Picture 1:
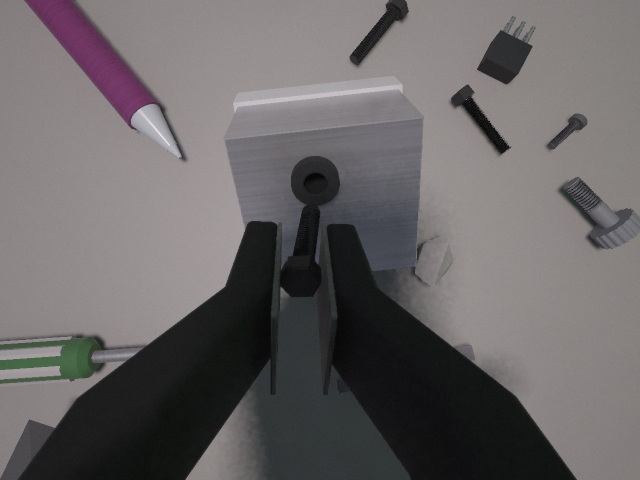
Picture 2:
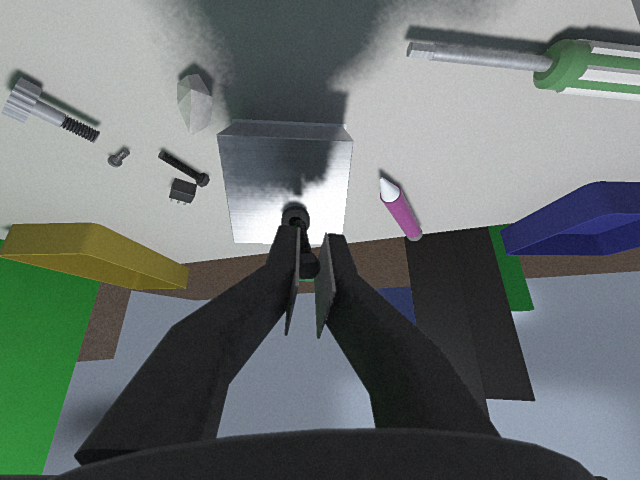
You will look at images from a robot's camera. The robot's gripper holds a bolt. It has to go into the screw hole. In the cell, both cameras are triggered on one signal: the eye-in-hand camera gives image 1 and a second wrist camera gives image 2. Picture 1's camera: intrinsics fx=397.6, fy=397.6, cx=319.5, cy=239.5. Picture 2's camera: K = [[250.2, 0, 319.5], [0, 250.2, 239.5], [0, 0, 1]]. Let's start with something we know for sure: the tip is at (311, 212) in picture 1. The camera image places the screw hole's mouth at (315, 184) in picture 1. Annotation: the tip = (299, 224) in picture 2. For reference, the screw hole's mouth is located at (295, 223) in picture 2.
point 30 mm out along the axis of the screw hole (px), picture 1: (320, 233)
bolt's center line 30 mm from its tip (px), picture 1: (301, 270)
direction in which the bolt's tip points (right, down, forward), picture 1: [0.06, -0.54, 0.84]
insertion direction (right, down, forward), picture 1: [-0.05, -0.55, 0.84]
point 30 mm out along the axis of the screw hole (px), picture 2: (293, 256)
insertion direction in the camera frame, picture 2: [-0.05, -0.55, 0.84]
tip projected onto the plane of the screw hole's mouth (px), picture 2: (299, 215)
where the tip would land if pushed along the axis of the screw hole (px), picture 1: (310, 198)

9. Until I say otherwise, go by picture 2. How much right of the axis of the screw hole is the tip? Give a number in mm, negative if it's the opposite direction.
+2

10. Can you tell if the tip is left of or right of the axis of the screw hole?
right

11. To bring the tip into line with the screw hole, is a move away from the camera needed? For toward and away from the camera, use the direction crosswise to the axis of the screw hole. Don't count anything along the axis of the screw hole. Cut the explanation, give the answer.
yes

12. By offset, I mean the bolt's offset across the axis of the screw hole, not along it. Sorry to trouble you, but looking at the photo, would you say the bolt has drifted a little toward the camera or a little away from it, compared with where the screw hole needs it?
toward

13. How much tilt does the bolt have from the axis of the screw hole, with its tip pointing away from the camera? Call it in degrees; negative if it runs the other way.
-1

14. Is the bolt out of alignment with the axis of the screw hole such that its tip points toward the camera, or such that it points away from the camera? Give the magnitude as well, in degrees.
toward, 1°

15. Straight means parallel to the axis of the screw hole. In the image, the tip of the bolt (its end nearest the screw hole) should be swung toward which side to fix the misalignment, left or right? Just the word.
right

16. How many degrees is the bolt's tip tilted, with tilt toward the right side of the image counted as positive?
-6°
